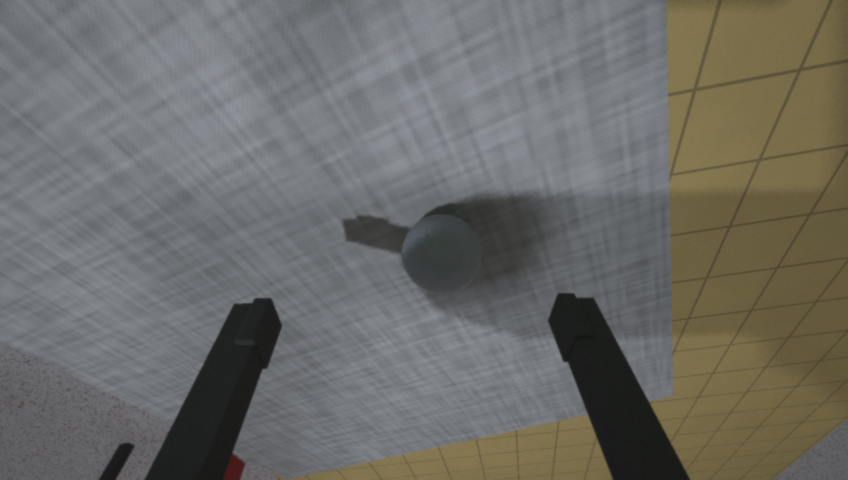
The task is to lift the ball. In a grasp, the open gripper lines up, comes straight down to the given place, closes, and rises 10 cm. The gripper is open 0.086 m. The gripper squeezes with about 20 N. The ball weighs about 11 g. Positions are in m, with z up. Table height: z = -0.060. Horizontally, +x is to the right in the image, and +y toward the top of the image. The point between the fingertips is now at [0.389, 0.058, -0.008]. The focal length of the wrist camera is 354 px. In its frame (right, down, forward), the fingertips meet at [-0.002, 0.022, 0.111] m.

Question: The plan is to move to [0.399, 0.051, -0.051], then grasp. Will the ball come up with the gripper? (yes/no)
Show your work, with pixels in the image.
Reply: Open fingertips: [336, 242] and [540, 240]
Their height above the table: 0.009 m
Way in: clear.
The fingers overlap it by 0.023 m from their tips.
Width at the pads: 0.031 m
Once gripped, the pads press on it head-on.
Weight: about 11 g
Center of mass: [441, 253], 0.001 m horizontally from the middle of where it's gripped
The pads can hold that.
Answer: yes
